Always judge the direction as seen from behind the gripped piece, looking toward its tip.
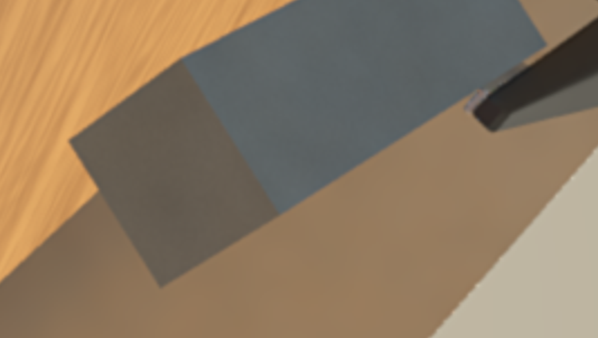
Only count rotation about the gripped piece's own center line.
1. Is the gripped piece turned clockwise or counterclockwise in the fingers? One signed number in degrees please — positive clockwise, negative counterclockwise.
-17
